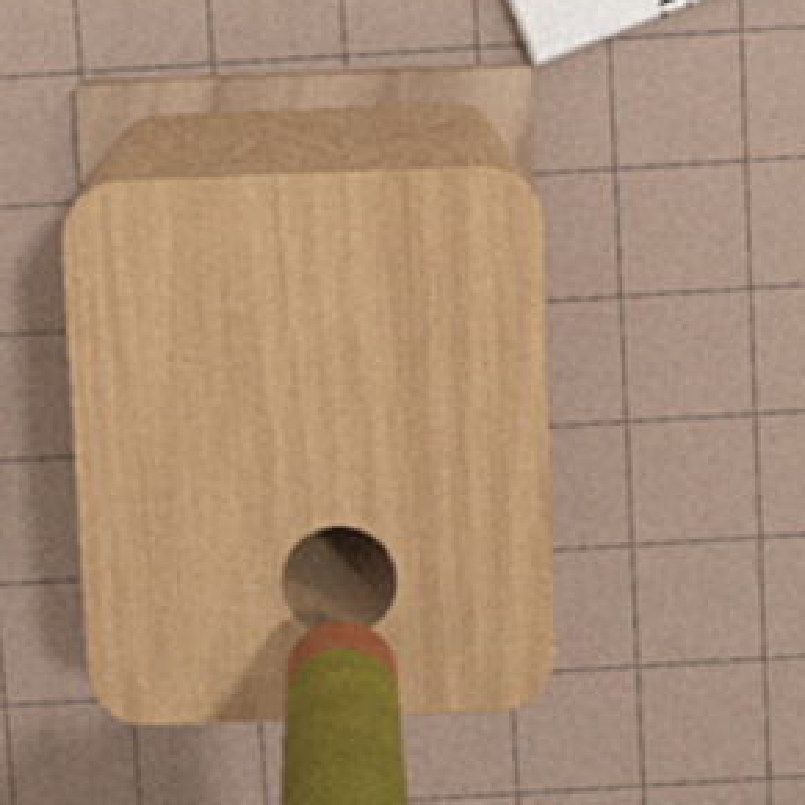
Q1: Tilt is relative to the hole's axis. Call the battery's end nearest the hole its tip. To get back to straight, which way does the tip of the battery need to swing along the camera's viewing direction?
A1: Away from the camera

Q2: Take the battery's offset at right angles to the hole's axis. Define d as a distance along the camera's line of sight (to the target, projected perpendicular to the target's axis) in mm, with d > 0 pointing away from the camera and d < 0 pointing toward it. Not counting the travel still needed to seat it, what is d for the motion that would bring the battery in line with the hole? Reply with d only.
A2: -4.5

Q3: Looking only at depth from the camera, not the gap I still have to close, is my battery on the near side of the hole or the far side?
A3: It's on the far side.
